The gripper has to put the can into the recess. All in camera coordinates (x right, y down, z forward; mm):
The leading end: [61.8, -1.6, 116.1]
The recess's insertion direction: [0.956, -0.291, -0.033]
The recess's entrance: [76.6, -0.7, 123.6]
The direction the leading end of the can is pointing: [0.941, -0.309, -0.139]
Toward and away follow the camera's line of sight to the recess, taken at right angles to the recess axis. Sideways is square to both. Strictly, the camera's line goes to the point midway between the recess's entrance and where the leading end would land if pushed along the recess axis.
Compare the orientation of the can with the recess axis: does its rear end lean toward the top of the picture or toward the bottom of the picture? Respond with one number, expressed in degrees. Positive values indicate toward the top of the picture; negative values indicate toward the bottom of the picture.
0

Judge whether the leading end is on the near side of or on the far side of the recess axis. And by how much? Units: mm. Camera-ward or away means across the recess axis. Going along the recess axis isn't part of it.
8.6 mm to the near side

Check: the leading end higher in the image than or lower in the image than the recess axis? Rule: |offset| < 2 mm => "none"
higher

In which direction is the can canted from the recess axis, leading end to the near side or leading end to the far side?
near side
